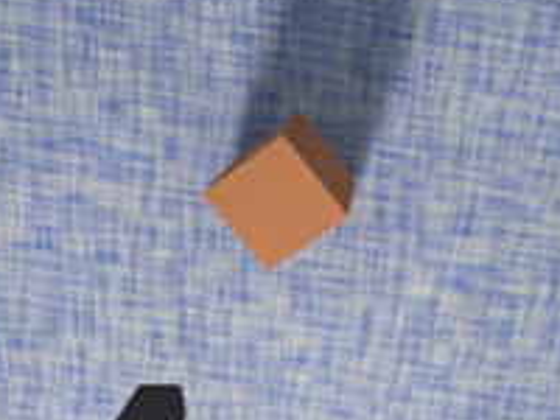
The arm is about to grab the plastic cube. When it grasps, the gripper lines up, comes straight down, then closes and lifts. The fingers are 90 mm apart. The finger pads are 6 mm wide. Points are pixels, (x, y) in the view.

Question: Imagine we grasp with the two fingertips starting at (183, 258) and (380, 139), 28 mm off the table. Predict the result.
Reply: It's held firmly, and lifts cleanly.
